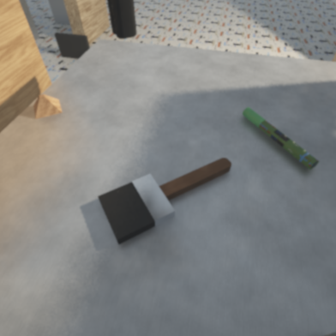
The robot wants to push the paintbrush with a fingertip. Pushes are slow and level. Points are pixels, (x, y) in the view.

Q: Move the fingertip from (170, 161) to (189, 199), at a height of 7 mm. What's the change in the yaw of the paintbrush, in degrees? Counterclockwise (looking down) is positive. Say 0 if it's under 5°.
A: -31
